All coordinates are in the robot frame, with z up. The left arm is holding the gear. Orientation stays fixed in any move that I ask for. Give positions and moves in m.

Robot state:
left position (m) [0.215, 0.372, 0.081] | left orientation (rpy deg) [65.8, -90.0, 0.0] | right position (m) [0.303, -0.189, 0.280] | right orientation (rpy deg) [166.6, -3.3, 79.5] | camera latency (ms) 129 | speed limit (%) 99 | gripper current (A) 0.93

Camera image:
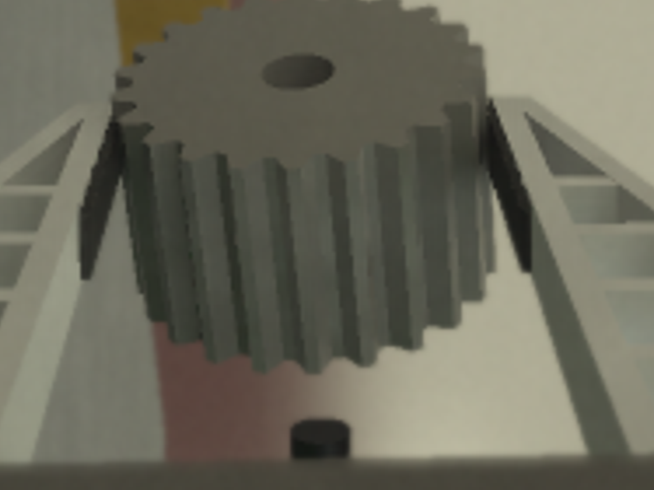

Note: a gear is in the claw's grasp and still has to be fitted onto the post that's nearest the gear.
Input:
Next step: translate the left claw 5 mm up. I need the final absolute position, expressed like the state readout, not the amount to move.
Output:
[0.215, 0.372, 0.086]
